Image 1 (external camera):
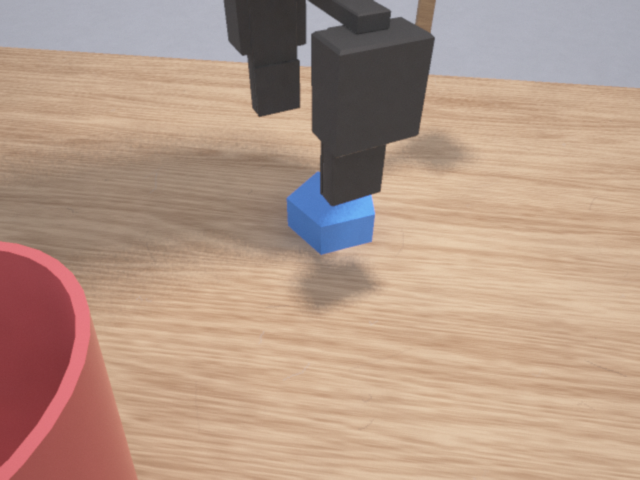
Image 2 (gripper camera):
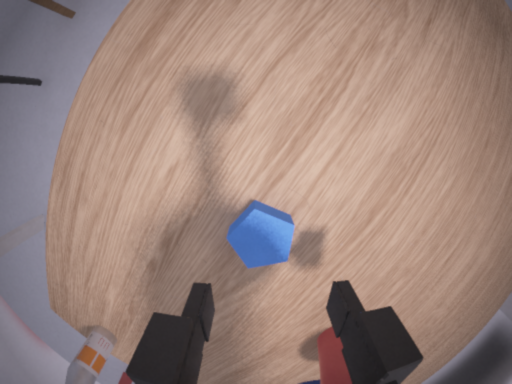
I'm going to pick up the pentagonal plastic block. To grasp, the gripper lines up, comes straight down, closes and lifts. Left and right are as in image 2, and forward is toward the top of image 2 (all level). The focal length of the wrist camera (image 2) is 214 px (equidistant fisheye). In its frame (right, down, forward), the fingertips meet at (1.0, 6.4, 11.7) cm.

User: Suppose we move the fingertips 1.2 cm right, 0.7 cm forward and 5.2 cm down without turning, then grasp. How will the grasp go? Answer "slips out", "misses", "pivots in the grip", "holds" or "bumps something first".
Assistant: bumps something first

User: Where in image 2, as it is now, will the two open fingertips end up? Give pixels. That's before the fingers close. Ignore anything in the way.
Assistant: (238, 245) and (325, 244)

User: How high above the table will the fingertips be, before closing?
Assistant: 0.8 cm

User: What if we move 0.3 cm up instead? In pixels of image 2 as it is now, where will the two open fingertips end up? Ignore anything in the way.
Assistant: (212, 300) and (330, 298)

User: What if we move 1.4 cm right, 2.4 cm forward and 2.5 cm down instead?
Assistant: (237, 243) and (343, 241)

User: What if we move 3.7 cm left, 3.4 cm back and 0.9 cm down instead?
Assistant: (173, 316) and (267, 322)

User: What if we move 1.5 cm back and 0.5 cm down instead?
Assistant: (217, 308) and (322, 306)
